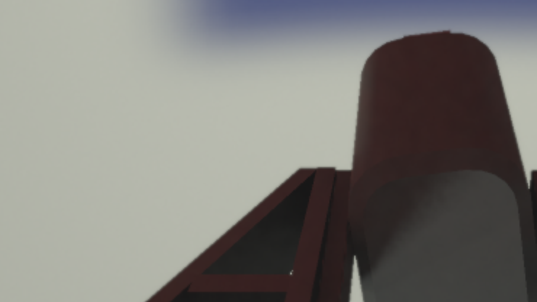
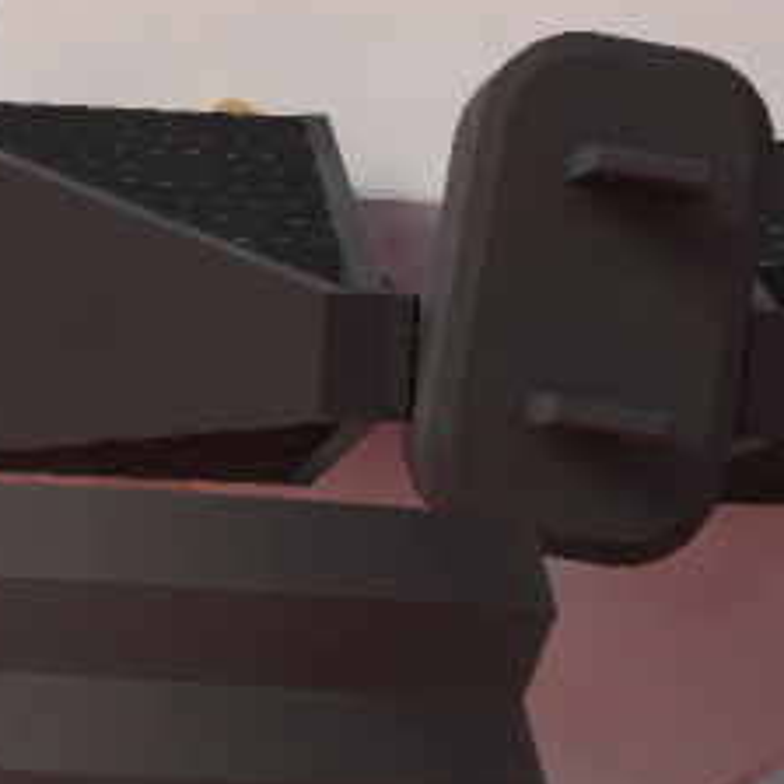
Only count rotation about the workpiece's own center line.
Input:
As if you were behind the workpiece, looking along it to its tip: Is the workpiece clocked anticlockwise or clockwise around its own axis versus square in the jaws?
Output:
anticlockwise

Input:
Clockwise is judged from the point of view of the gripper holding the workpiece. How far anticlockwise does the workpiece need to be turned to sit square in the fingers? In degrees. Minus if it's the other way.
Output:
-7.2

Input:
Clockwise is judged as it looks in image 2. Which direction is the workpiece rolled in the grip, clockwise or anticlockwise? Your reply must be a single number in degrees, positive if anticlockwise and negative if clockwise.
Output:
-7.2

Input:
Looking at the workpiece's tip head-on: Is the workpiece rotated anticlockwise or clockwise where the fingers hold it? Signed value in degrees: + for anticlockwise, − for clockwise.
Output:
-7.2
